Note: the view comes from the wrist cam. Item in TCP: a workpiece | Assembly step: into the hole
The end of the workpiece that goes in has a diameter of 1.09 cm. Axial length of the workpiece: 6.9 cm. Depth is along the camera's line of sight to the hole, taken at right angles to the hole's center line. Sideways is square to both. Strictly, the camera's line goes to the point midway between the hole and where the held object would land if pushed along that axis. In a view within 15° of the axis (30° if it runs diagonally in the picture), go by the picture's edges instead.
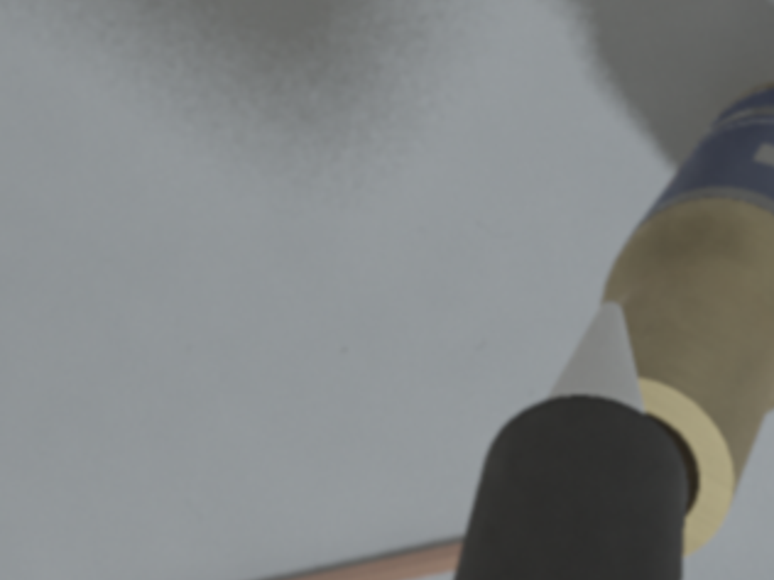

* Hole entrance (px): (629, 474)
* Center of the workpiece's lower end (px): (609, 313)
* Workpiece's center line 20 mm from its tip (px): (593, 419)
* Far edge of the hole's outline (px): (597, 527)
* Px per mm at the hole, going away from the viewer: 9.5
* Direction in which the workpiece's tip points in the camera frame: [0.09, -0.57, 0.82]

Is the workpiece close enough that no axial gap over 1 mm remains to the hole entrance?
Yes
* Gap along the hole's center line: 0.3 mm
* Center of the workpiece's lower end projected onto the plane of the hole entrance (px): (610, 312)

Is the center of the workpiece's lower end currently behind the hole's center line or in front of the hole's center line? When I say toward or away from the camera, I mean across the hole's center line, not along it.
In front

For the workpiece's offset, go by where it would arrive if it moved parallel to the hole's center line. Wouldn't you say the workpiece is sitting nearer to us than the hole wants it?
Yes

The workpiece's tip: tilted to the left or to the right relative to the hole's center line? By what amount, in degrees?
10° left

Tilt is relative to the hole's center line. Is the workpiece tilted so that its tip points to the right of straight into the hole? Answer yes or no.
no
